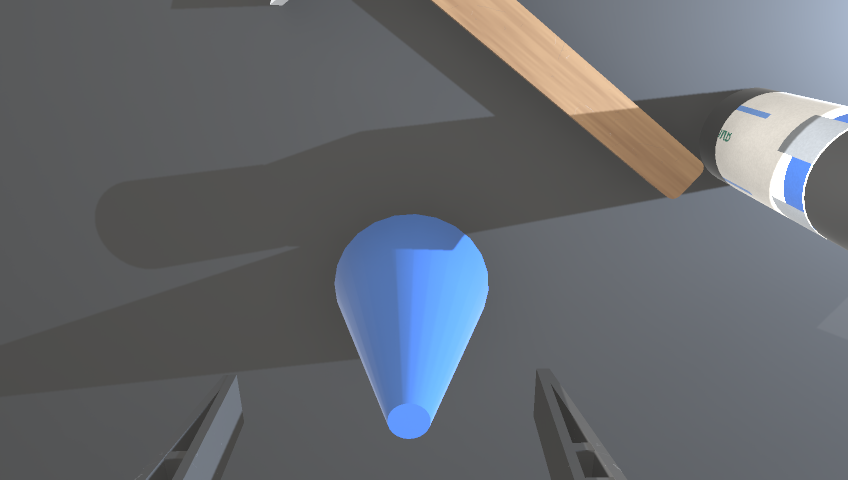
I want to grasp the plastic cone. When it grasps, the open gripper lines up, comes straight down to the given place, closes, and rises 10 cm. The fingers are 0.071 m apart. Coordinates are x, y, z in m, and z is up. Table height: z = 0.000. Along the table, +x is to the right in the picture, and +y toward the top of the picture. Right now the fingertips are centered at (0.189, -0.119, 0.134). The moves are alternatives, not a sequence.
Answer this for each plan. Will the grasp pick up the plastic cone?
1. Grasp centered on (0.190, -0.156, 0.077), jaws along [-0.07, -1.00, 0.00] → Yes
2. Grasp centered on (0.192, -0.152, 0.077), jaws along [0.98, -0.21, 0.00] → Yes
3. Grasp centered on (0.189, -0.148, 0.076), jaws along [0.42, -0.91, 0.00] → Yes
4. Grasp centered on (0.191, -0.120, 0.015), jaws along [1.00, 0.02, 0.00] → No
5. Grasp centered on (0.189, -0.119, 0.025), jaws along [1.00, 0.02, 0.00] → No
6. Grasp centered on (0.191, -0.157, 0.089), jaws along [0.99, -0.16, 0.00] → Yes
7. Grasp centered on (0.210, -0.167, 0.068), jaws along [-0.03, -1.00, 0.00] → No
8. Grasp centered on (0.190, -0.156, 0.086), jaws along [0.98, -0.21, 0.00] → Yes
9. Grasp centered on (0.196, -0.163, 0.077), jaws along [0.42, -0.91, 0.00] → Yes
